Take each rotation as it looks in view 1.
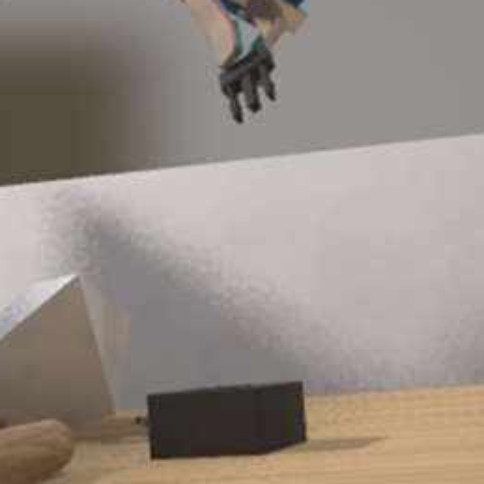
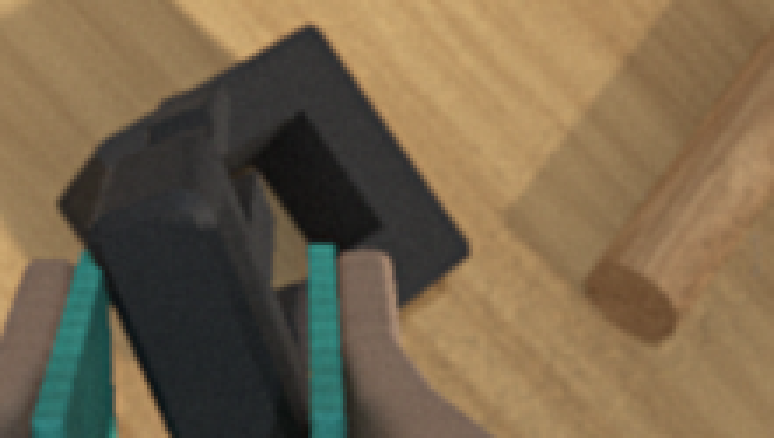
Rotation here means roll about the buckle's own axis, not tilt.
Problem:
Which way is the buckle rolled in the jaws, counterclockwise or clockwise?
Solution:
clockwise
